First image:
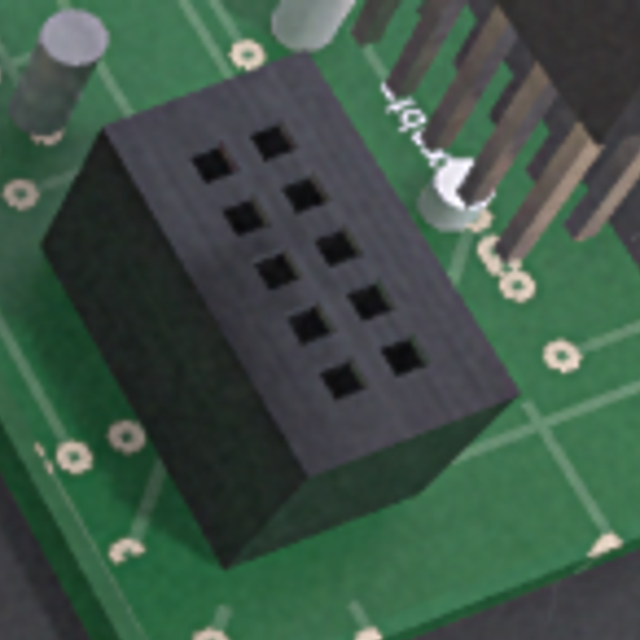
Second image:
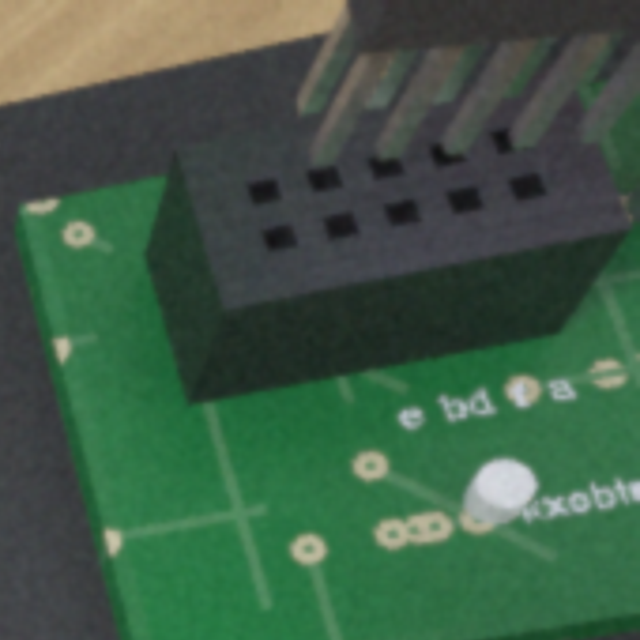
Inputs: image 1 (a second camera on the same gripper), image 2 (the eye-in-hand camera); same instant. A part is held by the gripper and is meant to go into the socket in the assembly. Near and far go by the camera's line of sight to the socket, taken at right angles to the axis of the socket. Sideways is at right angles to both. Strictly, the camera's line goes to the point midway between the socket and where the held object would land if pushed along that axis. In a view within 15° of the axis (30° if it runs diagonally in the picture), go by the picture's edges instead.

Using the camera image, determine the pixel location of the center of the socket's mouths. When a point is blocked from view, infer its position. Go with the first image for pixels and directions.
(307,256)
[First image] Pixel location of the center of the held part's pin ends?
(469,131)
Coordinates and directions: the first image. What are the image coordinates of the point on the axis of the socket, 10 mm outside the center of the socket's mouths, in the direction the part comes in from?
(405,124)
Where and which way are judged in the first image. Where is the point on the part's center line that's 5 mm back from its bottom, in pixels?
(521,46)
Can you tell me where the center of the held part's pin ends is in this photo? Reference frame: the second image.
(446,120)
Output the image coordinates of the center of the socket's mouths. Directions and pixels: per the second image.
(395,186)
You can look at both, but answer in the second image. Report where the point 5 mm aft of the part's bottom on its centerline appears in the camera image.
(492,46)
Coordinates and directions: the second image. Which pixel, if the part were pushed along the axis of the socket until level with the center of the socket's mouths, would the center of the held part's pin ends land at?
(391,233)
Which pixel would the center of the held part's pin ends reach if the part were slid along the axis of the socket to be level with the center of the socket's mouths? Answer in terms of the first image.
(372,253)
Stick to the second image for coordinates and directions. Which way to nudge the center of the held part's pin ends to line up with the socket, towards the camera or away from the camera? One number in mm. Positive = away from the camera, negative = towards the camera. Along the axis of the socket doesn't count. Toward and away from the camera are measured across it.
+3.2
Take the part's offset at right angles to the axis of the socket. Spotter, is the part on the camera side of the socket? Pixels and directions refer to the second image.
Yes
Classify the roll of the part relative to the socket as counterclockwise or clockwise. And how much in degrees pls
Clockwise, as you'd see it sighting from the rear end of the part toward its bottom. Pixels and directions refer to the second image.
Clockwise, 4.2°
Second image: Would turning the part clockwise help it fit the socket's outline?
No.
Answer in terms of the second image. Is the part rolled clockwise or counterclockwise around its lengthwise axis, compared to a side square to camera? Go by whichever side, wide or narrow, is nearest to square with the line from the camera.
Counterclockwise
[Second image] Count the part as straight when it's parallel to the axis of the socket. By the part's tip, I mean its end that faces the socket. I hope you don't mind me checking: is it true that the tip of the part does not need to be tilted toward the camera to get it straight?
Yes
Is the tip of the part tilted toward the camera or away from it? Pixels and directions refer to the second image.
toward
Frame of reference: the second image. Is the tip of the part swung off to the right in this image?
No.
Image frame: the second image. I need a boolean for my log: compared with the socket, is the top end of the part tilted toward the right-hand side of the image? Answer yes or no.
yes
